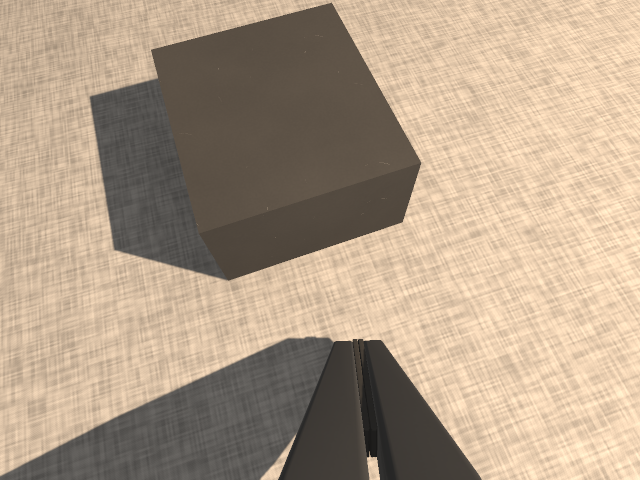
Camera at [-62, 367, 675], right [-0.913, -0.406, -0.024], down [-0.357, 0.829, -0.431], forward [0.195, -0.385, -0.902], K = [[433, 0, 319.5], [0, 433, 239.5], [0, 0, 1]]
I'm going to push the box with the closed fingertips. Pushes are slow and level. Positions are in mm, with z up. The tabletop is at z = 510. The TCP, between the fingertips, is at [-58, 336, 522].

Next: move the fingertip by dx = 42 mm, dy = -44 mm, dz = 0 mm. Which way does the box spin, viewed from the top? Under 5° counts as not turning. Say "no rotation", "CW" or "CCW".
no rotation

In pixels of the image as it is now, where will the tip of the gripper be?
[302, 207]

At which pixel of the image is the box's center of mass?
[281, 139]
